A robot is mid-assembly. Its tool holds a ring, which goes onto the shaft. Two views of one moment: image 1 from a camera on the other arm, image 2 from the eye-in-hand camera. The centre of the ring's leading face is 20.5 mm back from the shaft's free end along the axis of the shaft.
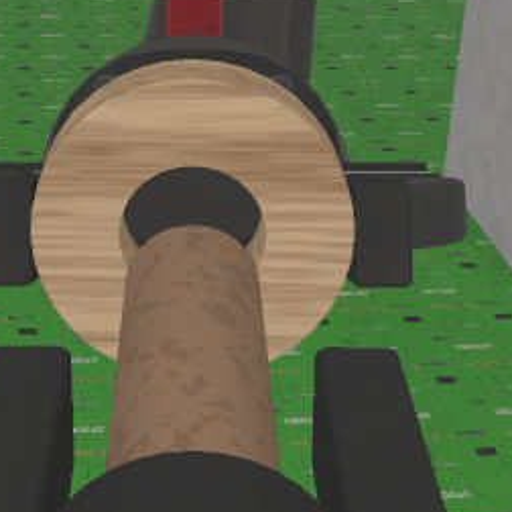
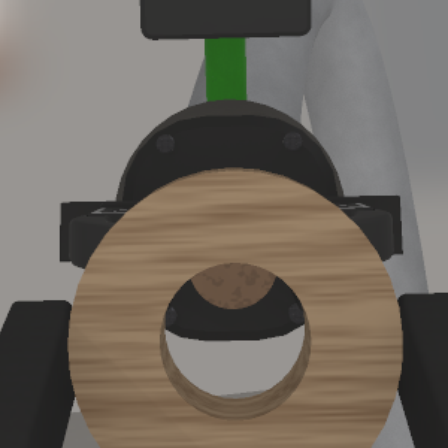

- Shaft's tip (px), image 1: (192, 287)
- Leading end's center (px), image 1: (192, 235)
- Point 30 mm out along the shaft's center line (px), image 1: (192, 163)
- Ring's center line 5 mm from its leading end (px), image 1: (192, 217)
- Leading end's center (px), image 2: (234, 324)
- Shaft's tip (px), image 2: (232, 262)
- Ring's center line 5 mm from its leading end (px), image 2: (235, 334)
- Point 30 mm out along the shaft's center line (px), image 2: (234, 297)
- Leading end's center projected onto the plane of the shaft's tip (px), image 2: (233, 296)
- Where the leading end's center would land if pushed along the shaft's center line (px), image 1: (192, 331)
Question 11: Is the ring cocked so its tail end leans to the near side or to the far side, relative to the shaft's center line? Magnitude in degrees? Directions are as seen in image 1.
Far side, 1°
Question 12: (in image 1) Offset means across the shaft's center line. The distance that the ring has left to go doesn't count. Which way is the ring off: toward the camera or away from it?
Away from the camera, 5 mm.
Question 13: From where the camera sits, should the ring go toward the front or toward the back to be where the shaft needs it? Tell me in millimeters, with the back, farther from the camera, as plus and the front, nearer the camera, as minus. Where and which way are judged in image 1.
-5 mm
